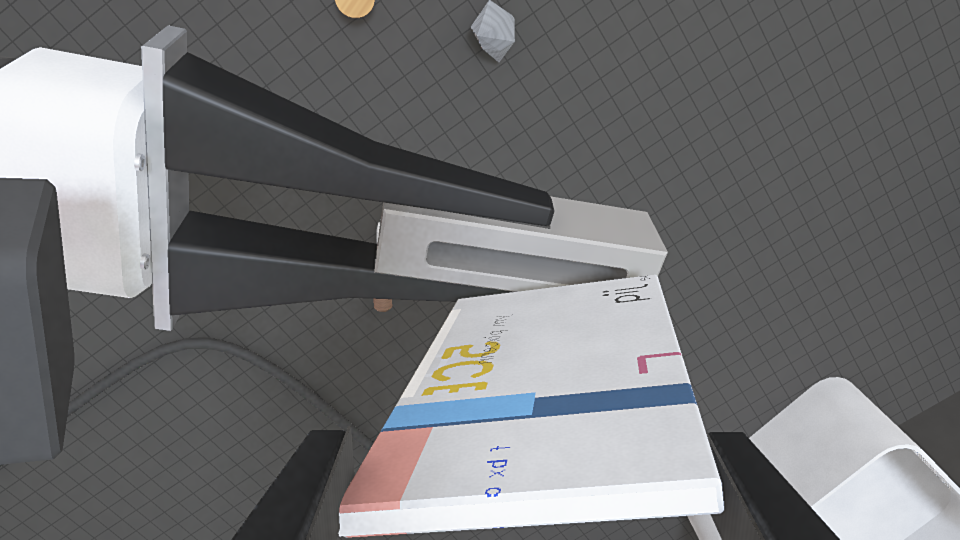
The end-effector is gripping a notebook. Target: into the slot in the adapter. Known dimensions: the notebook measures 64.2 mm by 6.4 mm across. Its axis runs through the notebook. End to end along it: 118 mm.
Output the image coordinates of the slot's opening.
(528, 268)
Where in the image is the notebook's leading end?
(556, 295)
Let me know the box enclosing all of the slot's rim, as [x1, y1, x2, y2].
[424, 241, 629, 293]
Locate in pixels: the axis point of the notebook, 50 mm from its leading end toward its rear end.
(546, 354)
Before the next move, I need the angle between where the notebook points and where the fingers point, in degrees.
8°
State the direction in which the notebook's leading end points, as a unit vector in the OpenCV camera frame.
[0.14, -0.26, 0.95]
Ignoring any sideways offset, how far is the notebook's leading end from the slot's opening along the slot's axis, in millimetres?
10 mm
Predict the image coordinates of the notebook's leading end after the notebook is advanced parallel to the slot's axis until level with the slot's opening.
(551, 277)
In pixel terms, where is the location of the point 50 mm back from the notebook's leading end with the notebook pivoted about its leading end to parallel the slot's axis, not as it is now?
(583, 406)
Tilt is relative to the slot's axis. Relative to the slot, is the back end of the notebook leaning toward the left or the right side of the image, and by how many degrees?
Toward the left side, 7 degrees
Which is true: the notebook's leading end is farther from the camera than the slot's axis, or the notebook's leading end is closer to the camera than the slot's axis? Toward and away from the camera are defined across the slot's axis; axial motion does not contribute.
farther
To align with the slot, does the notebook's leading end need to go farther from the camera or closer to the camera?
closer
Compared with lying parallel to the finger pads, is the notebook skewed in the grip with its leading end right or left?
right
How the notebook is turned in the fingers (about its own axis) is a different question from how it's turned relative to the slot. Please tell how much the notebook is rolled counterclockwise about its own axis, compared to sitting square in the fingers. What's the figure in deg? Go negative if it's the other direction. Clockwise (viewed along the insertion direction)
10
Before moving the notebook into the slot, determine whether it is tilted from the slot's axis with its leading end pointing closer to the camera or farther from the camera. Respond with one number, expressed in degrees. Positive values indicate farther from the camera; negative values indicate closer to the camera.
20
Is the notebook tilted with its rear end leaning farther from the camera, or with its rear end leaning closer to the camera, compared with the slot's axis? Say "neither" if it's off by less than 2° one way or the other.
closer
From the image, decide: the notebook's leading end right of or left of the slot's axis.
right
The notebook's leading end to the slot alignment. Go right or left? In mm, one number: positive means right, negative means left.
-7
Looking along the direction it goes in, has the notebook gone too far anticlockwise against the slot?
Yes
